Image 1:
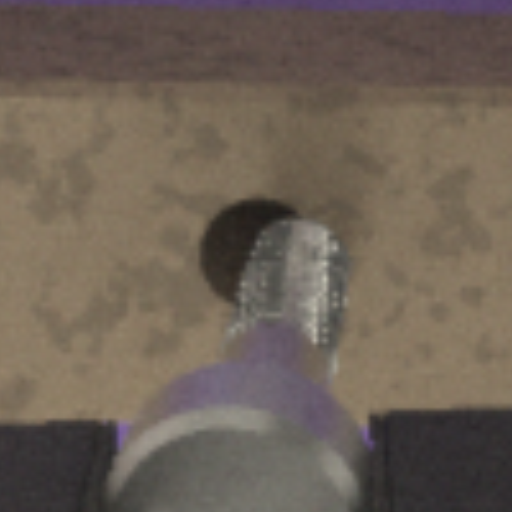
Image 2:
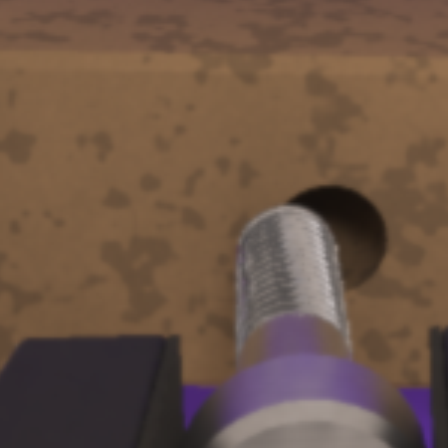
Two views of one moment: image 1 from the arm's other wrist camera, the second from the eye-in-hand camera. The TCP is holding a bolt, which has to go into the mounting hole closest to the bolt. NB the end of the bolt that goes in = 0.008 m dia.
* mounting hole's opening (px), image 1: [258, 254]
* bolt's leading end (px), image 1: [301, 262]
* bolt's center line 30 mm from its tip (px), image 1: [249, 471]
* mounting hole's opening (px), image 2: [329, 239]
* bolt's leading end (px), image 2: [286, 250]
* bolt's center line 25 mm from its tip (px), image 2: [298, 417]
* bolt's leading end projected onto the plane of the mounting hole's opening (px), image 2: [287, 240]
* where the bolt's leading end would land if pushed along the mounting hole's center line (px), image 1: [301, 253]
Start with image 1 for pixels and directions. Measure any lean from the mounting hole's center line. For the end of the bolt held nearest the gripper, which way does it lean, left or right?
left
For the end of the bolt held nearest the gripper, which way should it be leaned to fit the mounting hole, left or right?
right
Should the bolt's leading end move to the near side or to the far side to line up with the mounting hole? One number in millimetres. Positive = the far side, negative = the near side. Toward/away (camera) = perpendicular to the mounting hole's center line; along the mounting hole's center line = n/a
0
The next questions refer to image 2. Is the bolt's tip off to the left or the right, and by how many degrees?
The left, 5.1°
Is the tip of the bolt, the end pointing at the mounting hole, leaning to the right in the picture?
No
